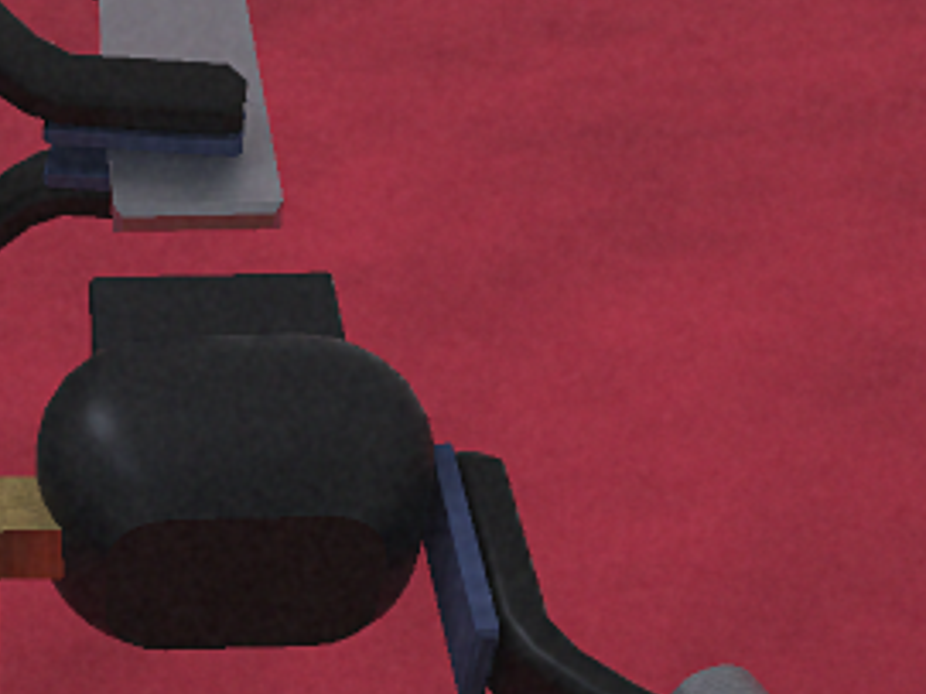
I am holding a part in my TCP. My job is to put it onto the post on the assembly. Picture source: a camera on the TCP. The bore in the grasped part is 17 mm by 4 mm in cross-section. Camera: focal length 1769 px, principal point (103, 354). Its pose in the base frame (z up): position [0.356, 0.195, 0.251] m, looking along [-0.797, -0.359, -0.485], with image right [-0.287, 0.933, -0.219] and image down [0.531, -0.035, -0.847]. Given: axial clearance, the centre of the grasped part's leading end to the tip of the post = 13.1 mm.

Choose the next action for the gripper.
It's lined up and straight, so push it straight on.

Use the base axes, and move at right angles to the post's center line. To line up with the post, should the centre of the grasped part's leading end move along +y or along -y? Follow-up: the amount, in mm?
0.0 mm

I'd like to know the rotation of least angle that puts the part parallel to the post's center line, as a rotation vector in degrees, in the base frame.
[0, 0, 0]

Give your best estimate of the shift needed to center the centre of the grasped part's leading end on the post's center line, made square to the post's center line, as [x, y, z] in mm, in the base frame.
[0.0, 0.0, 0.0]

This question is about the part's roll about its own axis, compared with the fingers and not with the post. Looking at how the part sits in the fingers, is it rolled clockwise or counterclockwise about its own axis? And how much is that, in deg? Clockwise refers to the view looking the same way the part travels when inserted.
0 deg

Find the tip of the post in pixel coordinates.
(198, 222)

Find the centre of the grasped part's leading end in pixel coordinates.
(209, 310)

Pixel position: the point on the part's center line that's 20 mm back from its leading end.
(229, 467)

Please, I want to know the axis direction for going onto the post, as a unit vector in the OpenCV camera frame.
[-0.04, -0.67, 0.74]

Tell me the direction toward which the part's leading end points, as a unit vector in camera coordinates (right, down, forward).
[-0.04, -0.67, 0.74]

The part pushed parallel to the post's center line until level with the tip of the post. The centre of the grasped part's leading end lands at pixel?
(198, 222)

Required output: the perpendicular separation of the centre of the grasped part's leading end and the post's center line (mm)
0.0
